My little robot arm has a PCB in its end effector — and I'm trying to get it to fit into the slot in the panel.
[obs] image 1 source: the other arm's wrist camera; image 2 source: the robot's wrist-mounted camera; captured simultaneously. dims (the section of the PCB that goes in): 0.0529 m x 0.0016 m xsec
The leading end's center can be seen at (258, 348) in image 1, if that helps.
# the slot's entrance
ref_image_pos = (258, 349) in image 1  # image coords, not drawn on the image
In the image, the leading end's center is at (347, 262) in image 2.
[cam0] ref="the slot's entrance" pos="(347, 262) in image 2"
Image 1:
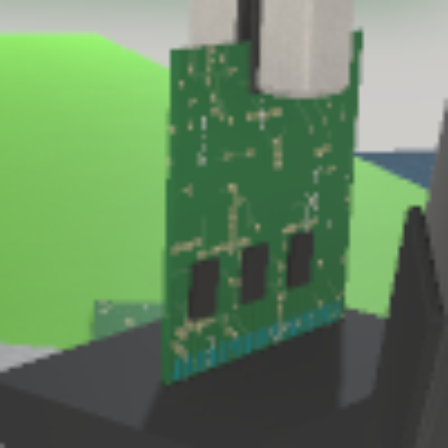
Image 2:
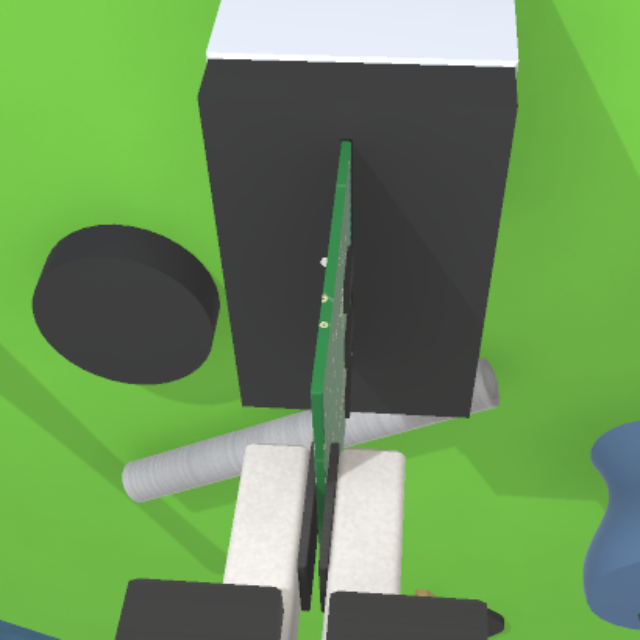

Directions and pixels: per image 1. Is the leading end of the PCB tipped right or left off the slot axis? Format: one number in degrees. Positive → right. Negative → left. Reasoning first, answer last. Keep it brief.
Leading end at (258, 348)
30 mm back along its center line: (267, 182)
If it were straight, that would be at (267, 182)
The difference has a component of 0.0 px left
At about 5.84 px/mm, that's 0.0 / 5.84 = 0.0 mm
Its tail end leans asin(0.0 / 30) = 0° that way
=> 0
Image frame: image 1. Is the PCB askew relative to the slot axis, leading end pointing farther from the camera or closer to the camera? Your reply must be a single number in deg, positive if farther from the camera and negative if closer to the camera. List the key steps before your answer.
If it were straight, the PCB would be seen about 72° from end-on
It's seen about 72° from end-on
Its tail end leans 72 - 72 = 0°
=> 0
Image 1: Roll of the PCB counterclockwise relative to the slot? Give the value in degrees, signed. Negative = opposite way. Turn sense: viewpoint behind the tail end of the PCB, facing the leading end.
0
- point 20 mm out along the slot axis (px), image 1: (264, 239)
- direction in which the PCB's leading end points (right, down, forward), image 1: [-0.03, 0.96, 0.27]
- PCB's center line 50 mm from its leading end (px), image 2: (324, 481)
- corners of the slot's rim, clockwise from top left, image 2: (339, 140), (352, 140), (352, 358), (342, 358)
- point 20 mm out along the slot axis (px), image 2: (338, 340)
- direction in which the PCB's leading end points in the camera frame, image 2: [0.08, -0.79, 0.60]
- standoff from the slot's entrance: 0.2 mm
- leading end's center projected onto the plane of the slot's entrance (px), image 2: (347, 262)
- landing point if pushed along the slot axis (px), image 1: (258, 349)
